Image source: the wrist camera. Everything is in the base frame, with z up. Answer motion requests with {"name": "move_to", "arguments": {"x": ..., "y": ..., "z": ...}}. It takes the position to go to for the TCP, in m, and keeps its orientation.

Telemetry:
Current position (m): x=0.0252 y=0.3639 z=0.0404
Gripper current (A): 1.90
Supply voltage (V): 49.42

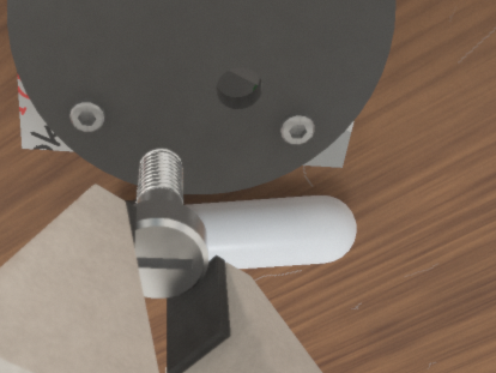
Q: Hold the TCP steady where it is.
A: {"name": "move_to", "arguments": {"x": 0.0252, "y": 0.3639, "z": 0.0404}}
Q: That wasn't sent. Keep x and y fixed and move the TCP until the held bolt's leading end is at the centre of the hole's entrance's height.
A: {"name": "move_to", "arguments": {"x": 0.0252, "y": 0.3639, "z": 0.0336}}
